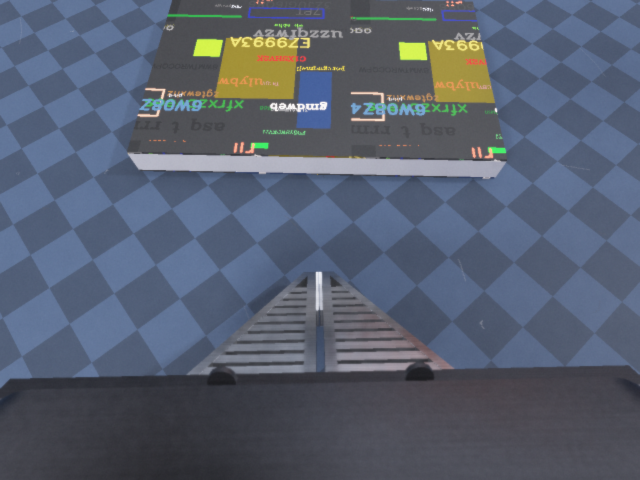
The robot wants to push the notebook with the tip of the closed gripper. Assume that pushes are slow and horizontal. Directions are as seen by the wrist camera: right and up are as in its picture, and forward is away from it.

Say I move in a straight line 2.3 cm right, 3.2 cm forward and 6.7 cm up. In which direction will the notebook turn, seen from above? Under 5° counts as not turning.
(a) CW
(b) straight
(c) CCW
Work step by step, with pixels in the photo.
The push goes from (318, 279) to (376, 106).
In the photo, it goes mostly up.
The center of mass is at (319, 79).
The push's line passes right of the center of mass.
Pushing up, right of the center of mass, turns it counterclockwise.
Answer: c

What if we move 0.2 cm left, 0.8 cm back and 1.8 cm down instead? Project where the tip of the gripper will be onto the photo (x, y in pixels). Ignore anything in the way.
(311, 342)

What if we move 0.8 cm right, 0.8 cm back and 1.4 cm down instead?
(346, 329)
